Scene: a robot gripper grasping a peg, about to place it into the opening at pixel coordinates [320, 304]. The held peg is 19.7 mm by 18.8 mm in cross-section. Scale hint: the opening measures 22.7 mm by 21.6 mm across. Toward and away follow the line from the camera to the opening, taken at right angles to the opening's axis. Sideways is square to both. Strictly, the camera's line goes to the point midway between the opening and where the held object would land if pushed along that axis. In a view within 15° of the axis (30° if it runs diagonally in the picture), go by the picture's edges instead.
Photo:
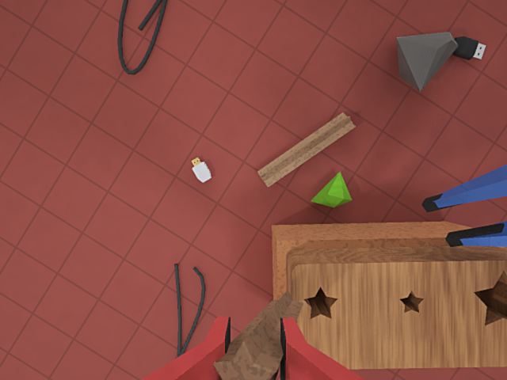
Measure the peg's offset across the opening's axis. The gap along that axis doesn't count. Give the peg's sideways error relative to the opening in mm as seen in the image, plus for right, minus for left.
-20 mm

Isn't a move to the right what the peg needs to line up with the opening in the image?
Yes

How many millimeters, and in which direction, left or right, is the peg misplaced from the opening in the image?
20 mm, left

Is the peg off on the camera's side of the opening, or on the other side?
the camera's side

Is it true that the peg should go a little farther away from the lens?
Yes

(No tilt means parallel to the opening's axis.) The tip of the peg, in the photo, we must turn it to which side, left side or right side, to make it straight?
left

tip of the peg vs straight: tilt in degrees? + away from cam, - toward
+16°
